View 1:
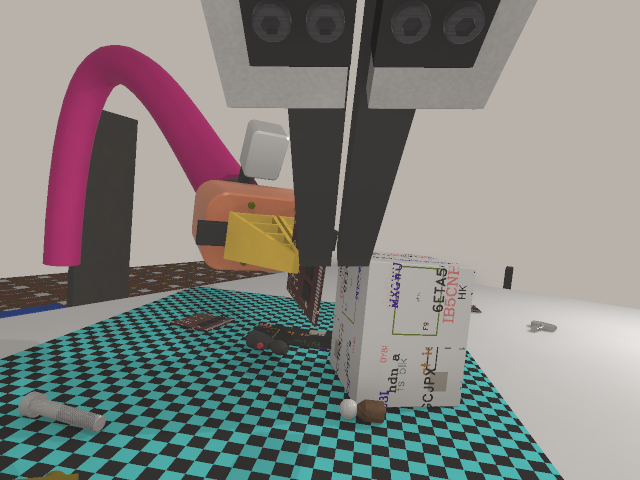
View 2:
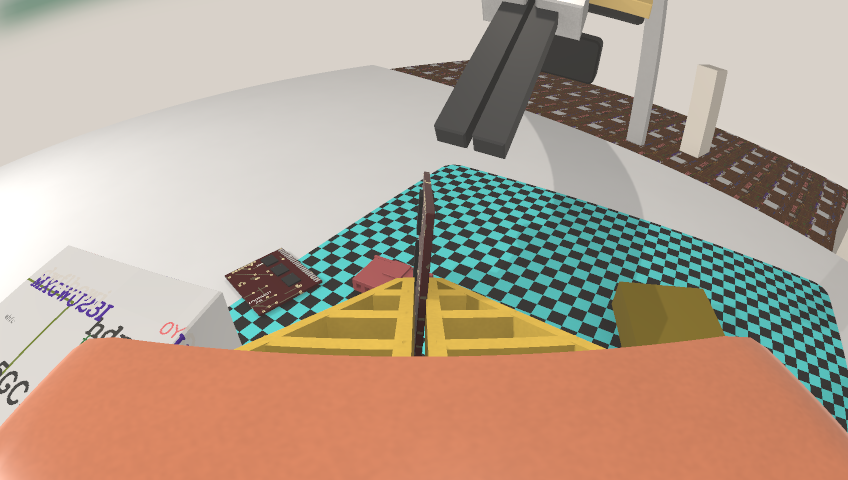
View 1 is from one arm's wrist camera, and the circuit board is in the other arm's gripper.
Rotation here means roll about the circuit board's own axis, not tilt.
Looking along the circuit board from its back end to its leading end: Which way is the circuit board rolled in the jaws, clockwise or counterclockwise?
Clockwise
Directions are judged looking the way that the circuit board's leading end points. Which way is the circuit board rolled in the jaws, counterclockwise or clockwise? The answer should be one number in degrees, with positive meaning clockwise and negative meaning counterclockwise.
4
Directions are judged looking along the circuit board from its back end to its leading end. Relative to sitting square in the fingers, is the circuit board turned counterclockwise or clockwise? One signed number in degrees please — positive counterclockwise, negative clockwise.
-4
